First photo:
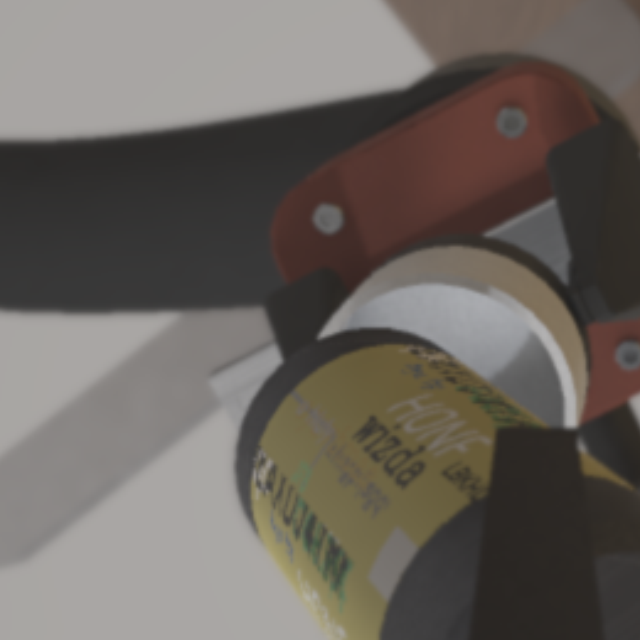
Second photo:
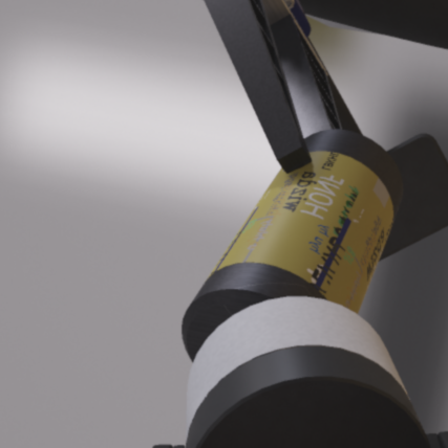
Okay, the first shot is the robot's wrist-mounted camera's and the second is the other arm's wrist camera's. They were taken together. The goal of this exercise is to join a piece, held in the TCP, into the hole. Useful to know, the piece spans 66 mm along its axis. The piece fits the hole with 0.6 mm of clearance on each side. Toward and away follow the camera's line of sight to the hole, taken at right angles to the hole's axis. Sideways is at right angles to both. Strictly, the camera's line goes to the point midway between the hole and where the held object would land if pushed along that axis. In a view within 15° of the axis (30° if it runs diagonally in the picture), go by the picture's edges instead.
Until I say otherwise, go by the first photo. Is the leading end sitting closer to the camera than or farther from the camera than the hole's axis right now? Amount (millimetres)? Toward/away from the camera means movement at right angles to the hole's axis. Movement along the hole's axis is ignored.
3.5 mm farther
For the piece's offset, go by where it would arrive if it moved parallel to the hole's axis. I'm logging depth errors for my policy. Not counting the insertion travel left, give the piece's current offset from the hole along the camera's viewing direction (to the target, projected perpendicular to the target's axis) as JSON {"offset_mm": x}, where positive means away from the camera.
{"offset_mm": 3.5}
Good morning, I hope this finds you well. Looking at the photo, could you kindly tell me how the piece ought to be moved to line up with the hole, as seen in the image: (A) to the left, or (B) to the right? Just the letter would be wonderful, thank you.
B
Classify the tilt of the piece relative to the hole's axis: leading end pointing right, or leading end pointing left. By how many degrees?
25.4° left
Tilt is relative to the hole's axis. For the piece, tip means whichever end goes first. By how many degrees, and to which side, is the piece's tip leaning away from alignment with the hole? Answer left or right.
25.4 degrees, left
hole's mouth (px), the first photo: (438, 409)
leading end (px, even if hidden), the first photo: (359, 450)
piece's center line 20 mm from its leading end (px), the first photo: (417, 510)
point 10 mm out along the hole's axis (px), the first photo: (424, 434)
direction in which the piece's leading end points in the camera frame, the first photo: [-0.40, -0.32, 0.86]
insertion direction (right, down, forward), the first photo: [0.11, -0.34, 0.93]
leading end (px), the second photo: (251, 360)
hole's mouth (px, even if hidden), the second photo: (291, 390)
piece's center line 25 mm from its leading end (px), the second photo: (294, 277)
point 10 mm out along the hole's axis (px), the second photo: (285, 359)
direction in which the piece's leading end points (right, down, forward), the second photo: [-0.32, 0.52, -0.80]
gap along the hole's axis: 15.7 mm
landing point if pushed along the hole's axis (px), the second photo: (257, 409)
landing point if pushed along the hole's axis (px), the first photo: (386, 409)
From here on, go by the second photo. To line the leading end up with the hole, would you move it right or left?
right
